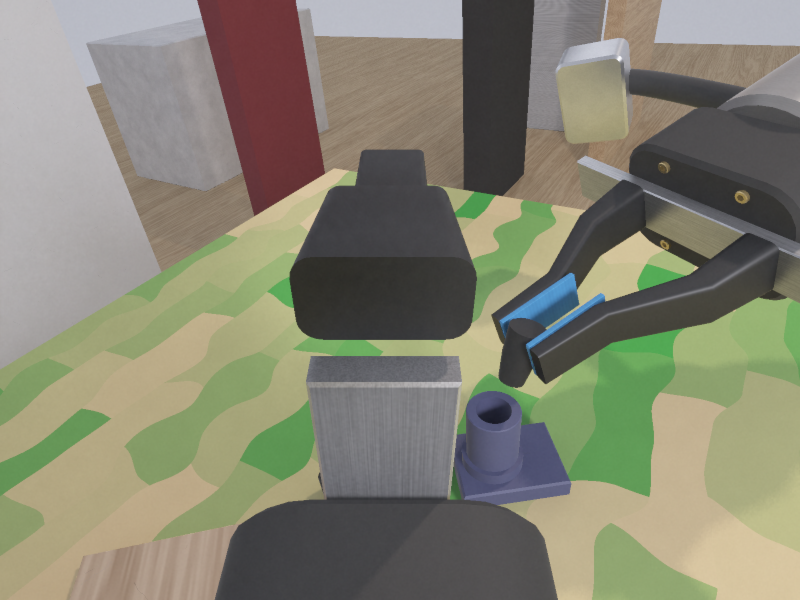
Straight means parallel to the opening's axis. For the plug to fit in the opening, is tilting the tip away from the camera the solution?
Yes

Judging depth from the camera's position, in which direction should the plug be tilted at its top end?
Toward the camera's position

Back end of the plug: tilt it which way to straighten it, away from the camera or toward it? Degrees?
Toward the camera, 10°

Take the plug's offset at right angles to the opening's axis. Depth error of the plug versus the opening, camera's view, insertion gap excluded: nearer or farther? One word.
farther

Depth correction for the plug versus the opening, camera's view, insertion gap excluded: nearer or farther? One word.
nearer

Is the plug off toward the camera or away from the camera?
away from the camera

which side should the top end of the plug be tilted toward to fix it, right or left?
left

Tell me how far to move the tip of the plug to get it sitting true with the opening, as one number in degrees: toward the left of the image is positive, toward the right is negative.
-12°

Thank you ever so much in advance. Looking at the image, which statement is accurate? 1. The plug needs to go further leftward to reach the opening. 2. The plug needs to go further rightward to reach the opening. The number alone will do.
1
